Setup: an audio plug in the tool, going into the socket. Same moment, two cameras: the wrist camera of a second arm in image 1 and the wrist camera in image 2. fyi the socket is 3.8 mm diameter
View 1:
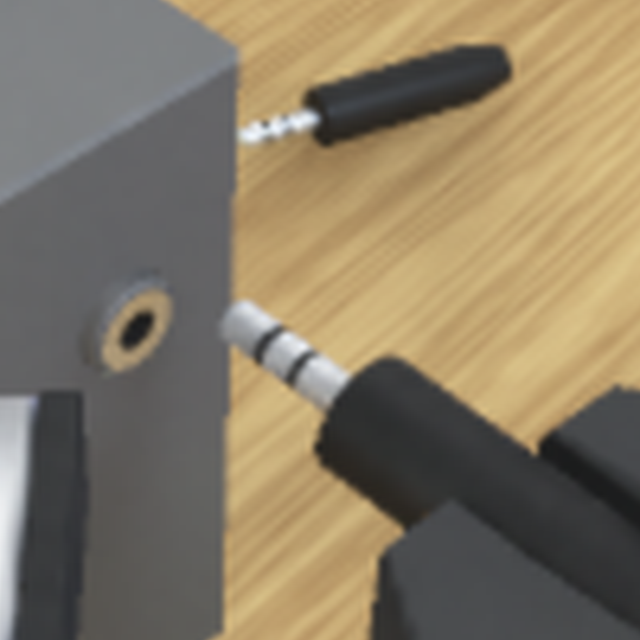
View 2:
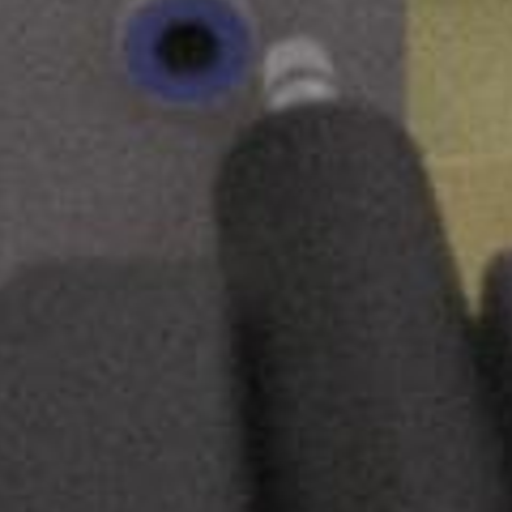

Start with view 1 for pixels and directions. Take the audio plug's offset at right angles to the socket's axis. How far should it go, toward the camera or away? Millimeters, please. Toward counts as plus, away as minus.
+3 mm

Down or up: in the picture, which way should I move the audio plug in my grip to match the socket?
down

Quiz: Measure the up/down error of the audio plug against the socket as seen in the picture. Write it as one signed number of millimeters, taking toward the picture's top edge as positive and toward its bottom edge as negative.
+5 mm
